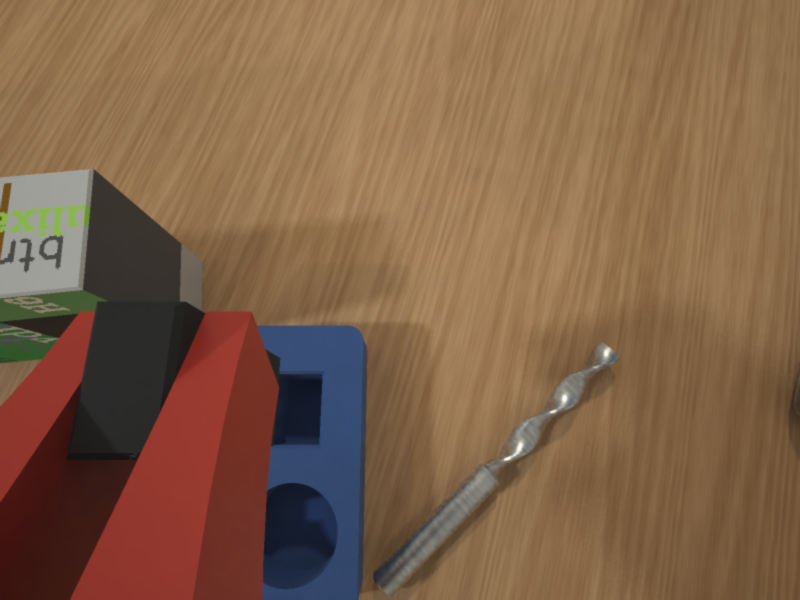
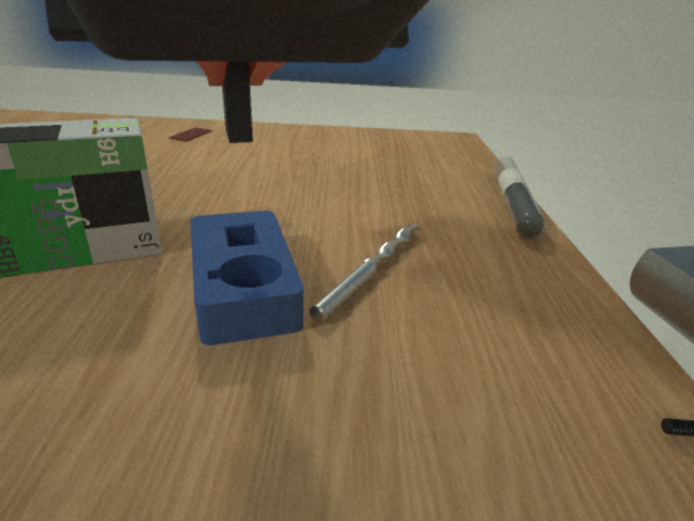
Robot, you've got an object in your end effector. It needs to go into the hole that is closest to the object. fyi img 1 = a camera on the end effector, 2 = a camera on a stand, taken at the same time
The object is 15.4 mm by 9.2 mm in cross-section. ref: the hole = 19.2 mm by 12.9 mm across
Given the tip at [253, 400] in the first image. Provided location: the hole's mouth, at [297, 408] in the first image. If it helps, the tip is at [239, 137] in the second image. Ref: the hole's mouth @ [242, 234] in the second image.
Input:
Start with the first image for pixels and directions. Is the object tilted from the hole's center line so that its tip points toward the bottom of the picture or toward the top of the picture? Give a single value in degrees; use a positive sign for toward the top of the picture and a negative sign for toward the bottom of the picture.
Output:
0

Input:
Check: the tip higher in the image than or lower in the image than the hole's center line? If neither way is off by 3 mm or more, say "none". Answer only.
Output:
none
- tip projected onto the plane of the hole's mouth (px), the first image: [302, 410]
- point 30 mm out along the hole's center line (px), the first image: [266, 402]

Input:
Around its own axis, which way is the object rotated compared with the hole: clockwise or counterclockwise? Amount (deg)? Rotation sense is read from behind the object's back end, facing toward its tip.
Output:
0°
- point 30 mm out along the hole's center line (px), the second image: [237, 170]
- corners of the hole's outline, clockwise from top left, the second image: [225, 226], [253, 224], [259, 243], [229, 246]
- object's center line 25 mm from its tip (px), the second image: [234, 71]
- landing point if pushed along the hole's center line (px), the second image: [245, 234]
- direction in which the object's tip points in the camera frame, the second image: [-0.05, 0.86, 0.51]
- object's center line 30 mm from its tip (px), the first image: [172, 385]
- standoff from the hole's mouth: 43.6 mm

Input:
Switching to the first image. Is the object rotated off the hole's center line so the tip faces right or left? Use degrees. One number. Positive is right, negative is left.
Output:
0
